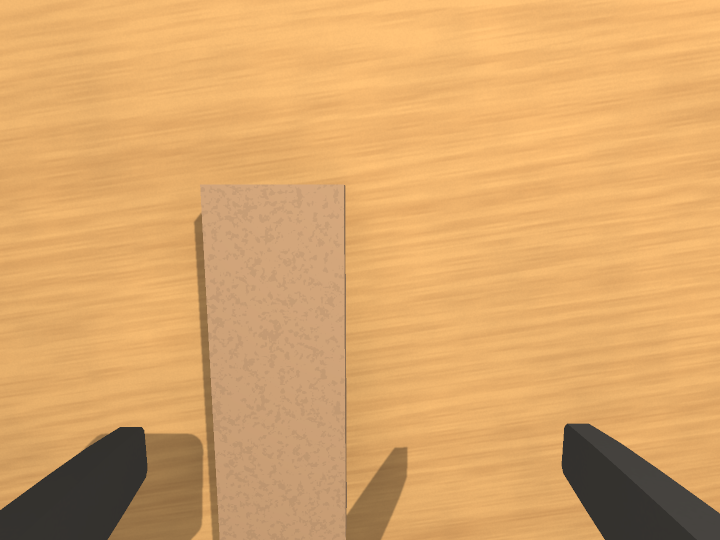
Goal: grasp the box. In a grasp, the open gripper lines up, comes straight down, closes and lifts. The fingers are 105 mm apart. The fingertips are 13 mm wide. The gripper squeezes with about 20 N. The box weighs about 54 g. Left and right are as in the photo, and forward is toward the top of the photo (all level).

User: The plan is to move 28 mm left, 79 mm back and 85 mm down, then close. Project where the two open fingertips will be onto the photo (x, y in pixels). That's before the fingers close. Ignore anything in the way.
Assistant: (179, 508) and (408, 506)

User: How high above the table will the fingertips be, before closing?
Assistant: 7 mm

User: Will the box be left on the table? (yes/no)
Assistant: no

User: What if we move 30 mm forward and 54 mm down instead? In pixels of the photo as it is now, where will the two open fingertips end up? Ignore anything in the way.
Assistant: (206, 287) and (502, 286)

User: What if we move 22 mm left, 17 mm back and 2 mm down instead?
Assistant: (67, 509) and (470, 504)

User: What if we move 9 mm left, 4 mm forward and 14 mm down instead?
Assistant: (135, 408) and (511, 405)

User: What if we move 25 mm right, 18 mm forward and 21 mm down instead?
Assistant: (258, 353) and (618, 350)

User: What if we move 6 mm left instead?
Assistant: (121, 449) and (538, 446)

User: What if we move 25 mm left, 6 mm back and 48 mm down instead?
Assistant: (135, 392) and (431, 390)

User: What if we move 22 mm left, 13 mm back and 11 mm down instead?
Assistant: (86, 473) and (463, 469)
